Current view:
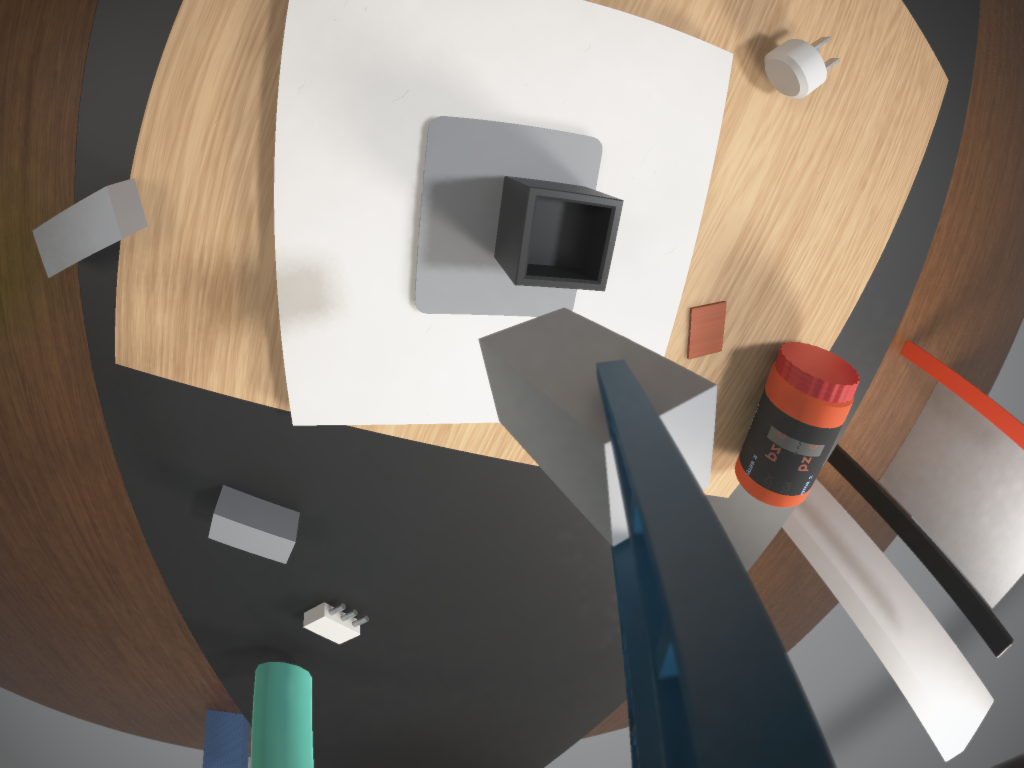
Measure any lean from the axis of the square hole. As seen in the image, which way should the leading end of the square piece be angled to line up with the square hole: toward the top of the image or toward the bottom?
top
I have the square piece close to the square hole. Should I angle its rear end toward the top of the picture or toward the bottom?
Bottom
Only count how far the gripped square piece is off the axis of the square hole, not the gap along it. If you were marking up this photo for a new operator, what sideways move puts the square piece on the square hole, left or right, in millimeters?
Right, 25.4 mm
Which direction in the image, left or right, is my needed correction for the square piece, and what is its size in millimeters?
Right, 25.4 mm
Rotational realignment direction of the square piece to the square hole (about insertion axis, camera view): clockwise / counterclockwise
clockwise
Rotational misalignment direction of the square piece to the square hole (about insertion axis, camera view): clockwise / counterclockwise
counterclockwise
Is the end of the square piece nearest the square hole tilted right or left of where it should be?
left
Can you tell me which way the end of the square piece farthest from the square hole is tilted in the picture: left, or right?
Right
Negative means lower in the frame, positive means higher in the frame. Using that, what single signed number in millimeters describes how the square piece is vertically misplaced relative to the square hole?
-18.7 mm
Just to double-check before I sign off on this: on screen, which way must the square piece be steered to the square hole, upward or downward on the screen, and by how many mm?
Upward, 18.7 mm
